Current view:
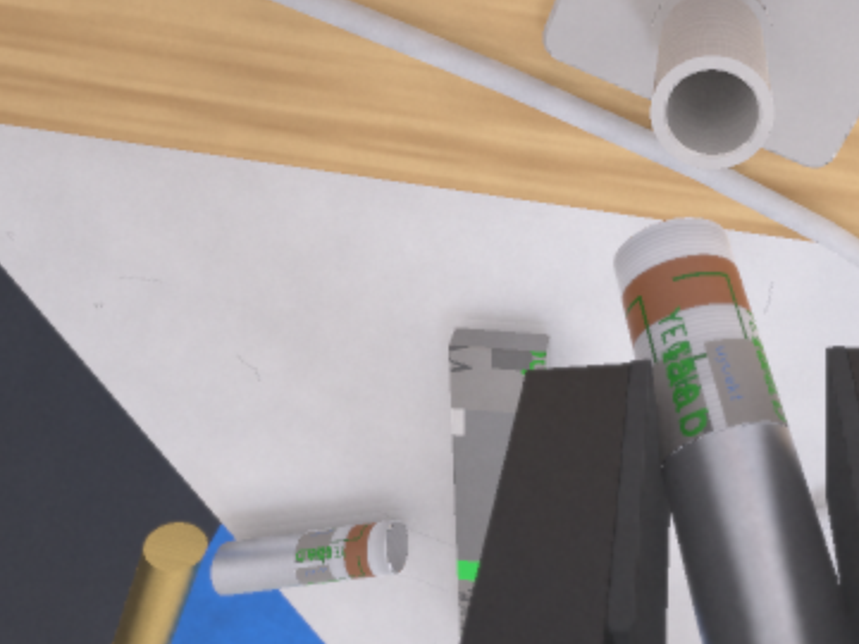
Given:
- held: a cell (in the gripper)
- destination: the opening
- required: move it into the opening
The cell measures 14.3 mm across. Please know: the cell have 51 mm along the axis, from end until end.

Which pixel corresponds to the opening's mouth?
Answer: [712, 114]
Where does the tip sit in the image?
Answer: [670, 249]
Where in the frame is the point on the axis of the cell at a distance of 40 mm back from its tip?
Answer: [763, 586]
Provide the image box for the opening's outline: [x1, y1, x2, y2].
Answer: [665, 70, 758, 155]
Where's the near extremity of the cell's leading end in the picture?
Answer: [677, 215]
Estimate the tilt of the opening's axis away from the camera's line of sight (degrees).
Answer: 24.3°
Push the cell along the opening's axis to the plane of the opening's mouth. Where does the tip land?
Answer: [680, 100]
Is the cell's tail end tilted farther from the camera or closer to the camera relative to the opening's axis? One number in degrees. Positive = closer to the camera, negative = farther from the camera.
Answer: -25.3
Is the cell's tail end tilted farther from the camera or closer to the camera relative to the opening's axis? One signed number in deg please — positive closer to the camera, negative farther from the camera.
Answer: -25.3
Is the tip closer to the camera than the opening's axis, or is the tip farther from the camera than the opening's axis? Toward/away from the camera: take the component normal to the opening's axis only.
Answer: closer
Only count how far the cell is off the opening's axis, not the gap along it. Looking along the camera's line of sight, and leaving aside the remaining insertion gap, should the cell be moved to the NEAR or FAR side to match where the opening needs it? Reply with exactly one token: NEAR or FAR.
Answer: FAR
